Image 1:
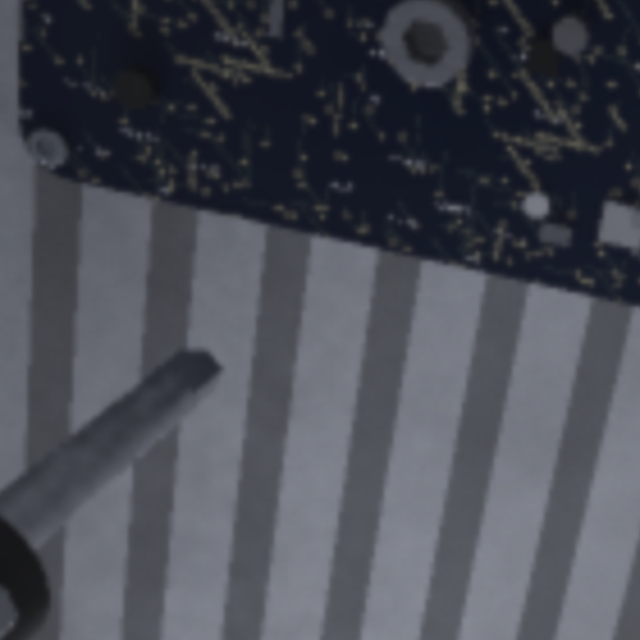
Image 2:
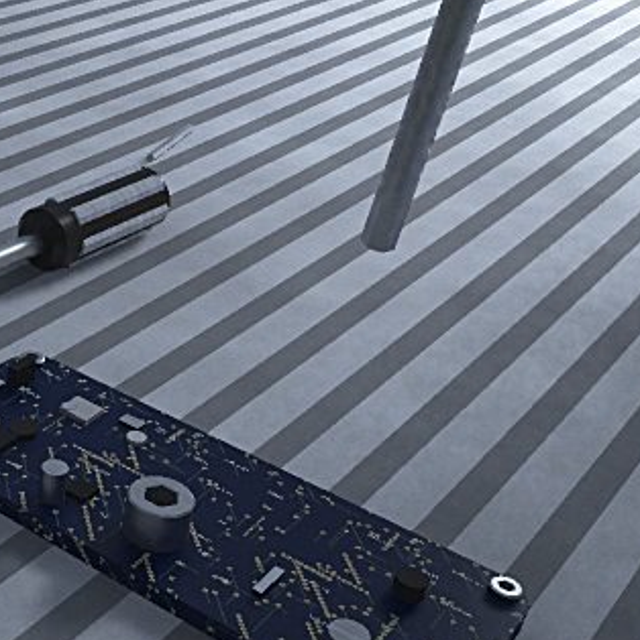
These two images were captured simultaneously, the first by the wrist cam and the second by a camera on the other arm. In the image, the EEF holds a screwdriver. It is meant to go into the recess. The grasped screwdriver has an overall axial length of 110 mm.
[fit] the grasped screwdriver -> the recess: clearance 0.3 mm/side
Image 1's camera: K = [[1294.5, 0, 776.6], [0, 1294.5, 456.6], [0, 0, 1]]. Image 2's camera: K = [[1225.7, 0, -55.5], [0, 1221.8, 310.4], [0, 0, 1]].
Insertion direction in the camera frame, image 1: [-0.06, -0.43, 0.90]
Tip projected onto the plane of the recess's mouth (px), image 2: [327, 445]
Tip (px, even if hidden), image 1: [199, 368]
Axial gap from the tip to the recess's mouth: 49.1 mm
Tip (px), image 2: [376, 245]
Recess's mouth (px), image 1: [424, 42]
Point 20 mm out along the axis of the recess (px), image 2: [175, 414]
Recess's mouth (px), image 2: [161, 495]
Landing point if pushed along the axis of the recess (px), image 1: [297, 263]

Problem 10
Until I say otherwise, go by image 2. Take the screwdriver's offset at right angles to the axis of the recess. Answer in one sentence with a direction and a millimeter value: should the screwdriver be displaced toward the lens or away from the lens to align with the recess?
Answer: It should be displaced 32.0 mm toward the lens.

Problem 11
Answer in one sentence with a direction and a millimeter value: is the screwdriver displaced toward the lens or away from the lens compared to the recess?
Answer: It is displaced 32.0 mm away from the lens.
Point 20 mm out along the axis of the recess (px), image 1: [399, 62]
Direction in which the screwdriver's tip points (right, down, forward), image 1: [0.03, -0.42, 0.91]

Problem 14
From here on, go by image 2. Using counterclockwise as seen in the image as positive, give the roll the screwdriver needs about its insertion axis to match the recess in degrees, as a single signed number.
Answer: -15.3

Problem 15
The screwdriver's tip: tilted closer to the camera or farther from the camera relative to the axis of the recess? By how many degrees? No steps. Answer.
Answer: Farther, 1.3°
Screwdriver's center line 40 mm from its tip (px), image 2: [443, 56]

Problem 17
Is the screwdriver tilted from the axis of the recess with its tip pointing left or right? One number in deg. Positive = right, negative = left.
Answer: -4.7

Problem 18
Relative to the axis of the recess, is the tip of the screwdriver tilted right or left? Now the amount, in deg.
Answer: Left, 4.7°
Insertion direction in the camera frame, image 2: [-0.05, 0.87, 0.49]
